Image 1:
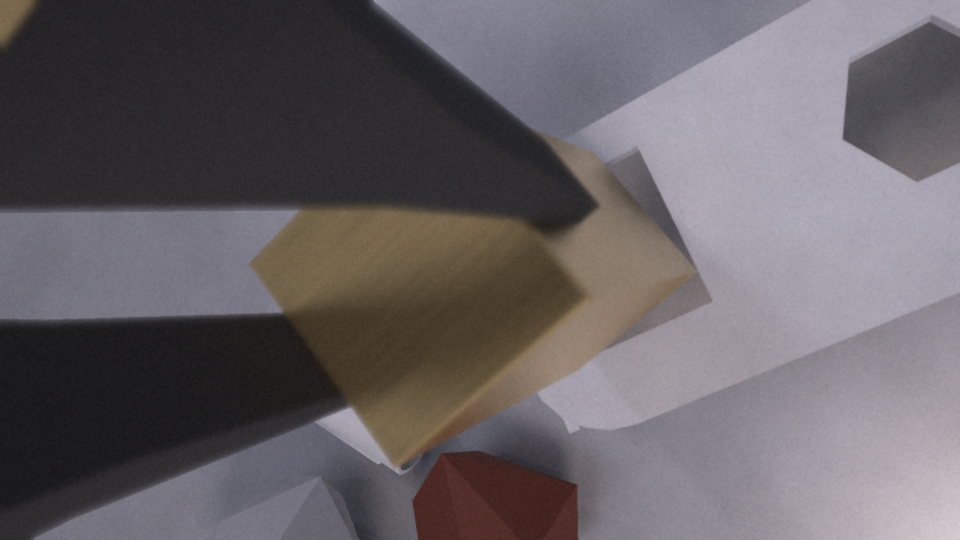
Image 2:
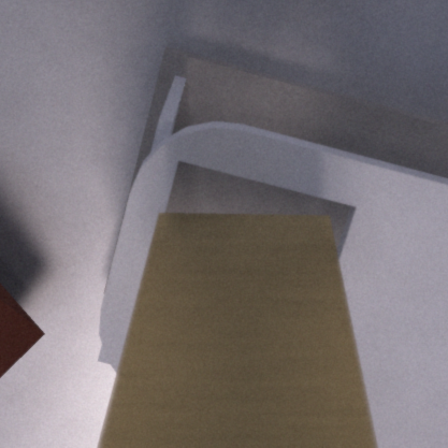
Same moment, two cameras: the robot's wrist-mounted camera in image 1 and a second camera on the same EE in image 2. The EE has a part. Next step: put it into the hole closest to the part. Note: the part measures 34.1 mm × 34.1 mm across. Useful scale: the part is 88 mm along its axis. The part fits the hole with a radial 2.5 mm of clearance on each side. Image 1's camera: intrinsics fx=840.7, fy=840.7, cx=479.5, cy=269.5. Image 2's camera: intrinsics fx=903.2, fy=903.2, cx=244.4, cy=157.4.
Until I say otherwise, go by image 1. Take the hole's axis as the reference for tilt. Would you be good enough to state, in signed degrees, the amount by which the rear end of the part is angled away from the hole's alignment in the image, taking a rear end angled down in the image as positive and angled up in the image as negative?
+2°
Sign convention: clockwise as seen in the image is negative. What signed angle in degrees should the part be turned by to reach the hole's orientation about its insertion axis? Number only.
-15
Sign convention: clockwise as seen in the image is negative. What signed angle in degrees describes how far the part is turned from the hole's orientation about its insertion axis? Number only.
15
